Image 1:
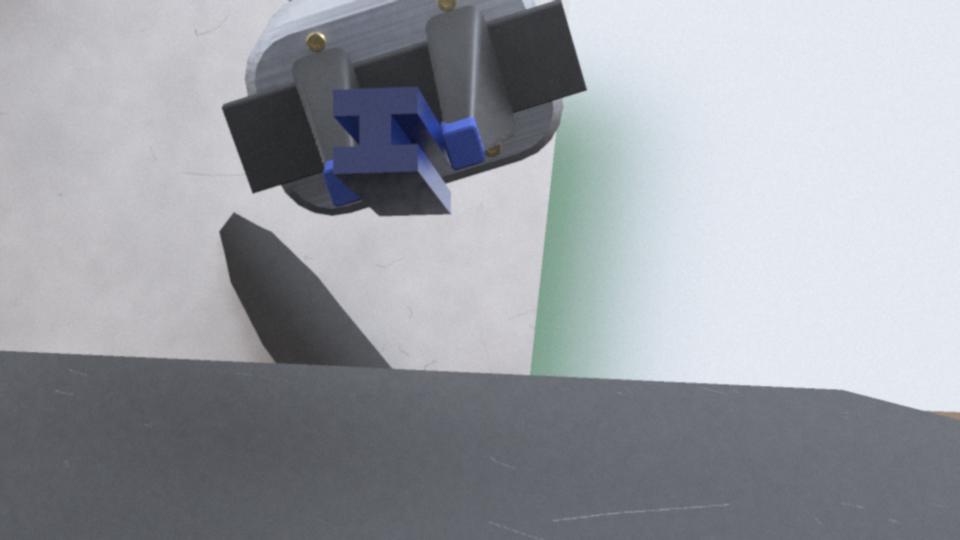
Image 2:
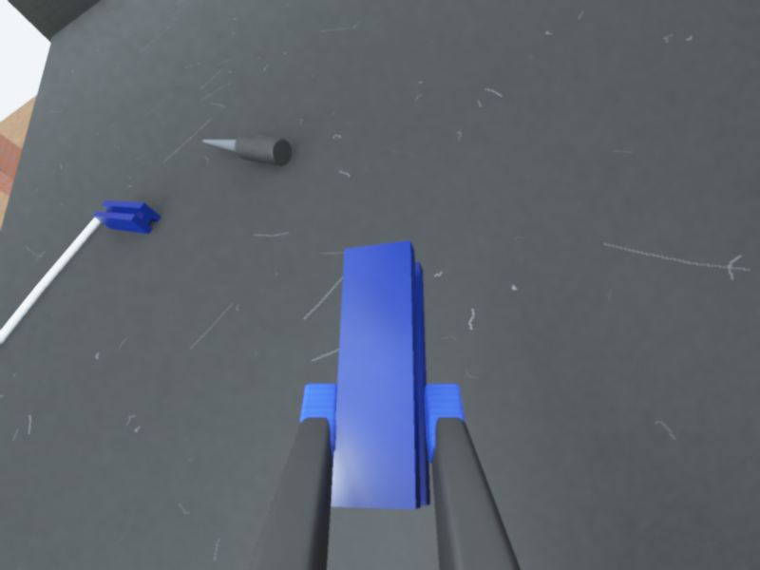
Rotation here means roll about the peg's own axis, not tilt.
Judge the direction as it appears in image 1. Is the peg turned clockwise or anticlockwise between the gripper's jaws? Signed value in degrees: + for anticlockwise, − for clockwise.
-16
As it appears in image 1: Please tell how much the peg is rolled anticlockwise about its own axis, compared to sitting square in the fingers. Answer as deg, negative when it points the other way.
-16
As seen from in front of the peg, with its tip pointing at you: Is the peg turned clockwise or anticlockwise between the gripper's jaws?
Clockwise
